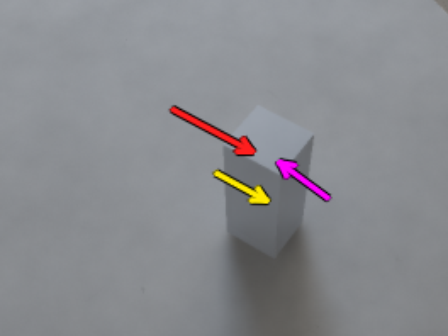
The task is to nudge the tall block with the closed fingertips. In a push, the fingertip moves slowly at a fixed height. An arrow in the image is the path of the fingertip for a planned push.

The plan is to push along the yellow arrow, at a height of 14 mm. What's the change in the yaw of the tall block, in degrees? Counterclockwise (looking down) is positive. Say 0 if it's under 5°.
-40
